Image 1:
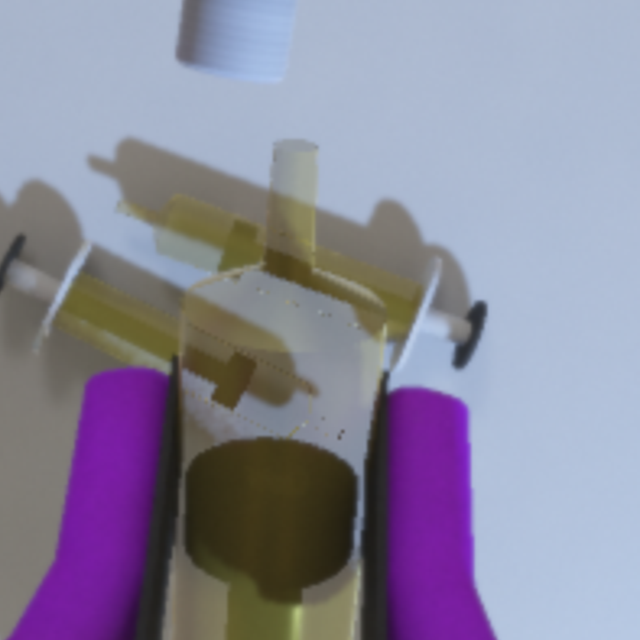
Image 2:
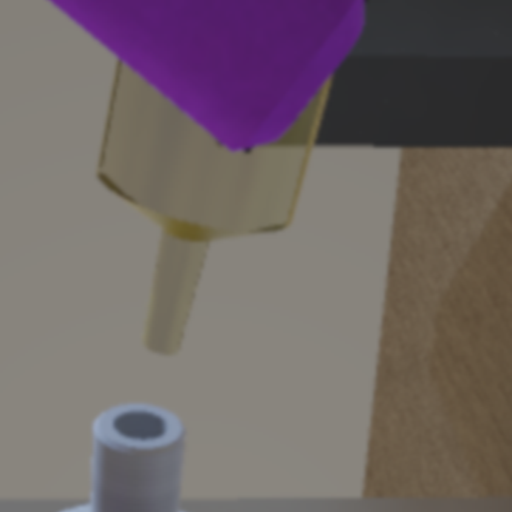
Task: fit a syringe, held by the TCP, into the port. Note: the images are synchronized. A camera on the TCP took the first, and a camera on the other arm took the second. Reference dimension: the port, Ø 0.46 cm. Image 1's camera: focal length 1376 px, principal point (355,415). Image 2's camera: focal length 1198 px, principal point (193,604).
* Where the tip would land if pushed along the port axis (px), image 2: (156,393)
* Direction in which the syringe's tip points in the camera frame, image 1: [0.09, -0.88, -0.47]
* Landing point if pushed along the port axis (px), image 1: (306,83)

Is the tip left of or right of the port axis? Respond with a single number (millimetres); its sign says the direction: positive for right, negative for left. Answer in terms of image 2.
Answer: +1.2

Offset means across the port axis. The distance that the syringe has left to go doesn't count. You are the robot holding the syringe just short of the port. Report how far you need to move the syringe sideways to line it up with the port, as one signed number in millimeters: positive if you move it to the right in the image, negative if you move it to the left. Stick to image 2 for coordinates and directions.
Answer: -1.2 mm
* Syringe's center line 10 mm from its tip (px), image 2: (187,228)
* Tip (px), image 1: (296,145)
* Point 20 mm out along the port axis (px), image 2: (157,182)
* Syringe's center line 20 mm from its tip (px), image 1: (279,392)
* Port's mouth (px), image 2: (140,425)

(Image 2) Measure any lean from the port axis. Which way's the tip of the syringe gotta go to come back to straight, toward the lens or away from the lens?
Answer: Away

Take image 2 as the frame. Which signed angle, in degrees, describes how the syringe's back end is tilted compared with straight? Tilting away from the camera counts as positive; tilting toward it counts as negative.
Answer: +6°

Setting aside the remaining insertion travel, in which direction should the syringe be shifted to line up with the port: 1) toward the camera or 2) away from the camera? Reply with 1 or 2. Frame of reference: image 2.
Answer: 1

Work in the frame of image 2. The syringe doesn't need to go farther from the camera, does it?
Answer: No, it doesn't.
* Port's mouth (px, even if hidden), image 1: (229,72)
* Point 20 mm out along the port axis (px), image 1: (188,345)
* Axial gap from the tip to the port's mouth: 4.4 mm
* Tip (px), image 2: (160,346)

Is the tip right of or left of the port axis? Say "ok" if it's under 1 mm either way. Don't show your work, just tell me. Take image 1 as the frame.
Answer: Right

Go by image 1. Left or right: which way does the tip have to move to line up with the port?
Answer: Left

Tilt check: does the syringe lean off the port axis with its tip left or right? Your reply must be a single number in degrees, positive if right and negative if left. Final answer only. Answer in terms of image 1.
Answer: -6
